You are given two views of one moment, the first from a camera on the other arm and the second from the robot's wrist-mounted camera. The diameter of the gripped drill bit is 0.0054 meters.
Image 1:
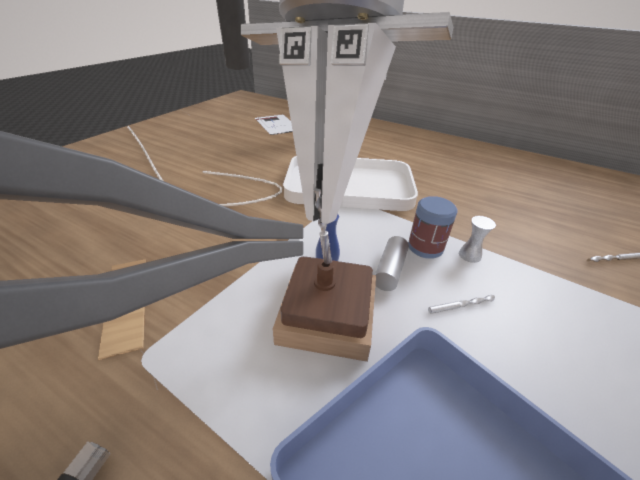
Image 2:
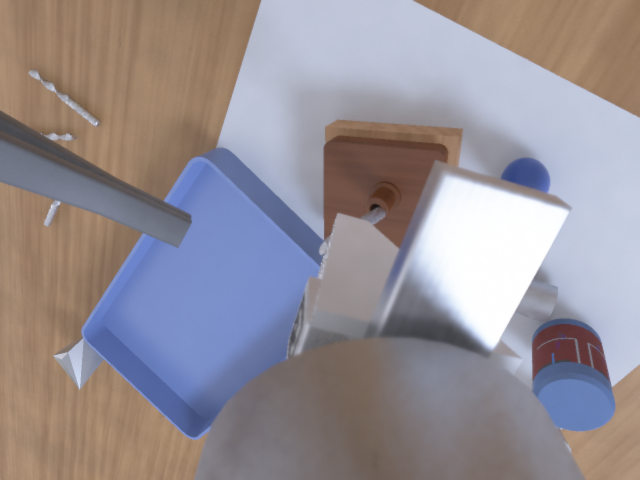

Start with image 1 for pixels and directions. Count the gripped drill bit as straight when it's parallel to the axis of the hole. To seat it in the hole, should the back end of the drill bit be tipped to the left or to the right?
right
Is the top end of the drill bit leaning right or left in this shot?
Left.
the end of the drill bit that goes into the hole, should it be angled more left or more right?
left
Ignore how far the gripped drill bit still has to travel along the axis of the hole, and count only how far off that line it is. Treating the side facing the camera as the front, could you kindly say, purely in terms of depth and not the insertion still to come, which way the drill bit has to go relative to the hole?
Toward the front
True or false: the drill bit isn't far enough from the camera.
False
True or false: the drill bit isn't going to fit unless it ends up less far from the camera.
True
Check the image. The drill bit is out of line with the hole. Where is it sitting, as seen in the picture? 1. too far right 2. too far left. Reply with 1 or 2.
1
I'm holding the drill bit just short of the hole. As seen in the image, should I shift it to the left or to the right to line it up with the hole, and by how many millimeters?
To the left, 1.3 mm
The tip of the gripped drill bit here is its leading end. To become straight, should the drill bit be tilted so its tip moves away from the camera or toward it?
It should be tilted so its tip moves toward the camera.
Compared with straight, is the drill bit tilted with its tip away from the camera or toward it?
It's tilted with its tip away from the camera.
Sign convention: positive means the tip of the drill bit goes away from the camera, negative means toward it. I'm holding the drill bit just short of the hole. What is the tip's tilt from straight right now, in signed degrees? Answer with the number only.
4
